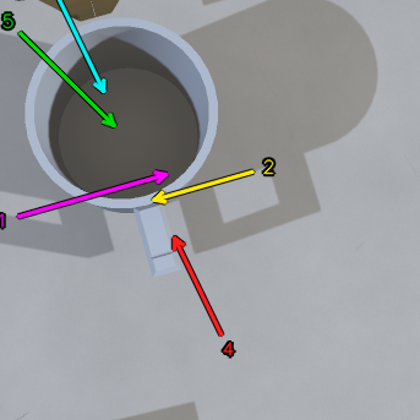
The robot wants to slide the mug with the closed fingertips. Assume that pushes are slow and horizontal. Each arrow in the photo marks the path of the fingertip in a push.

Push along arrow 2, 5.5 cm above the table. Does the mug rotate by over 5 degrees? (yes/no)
yes
